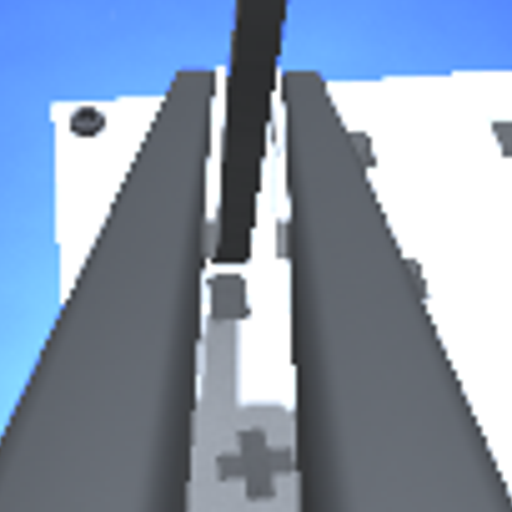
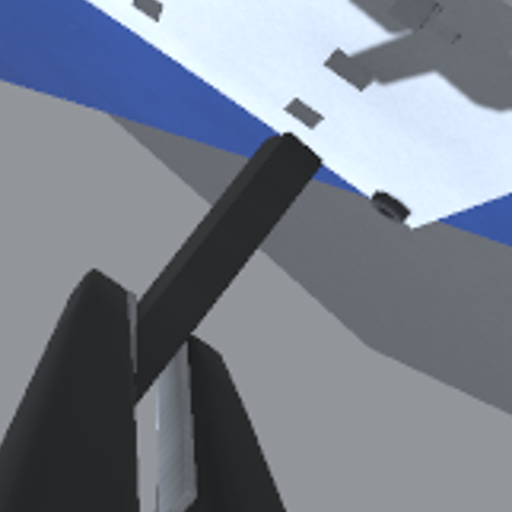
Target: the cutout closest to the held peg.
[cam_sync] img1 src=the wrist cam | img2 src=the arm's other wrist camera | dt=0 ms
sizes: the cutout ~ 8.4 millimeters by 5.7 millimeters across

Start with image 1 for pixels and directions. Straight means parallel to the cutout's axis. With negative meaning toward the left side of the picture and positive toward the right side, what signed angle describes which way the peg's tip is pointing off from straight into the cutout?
-3.5°
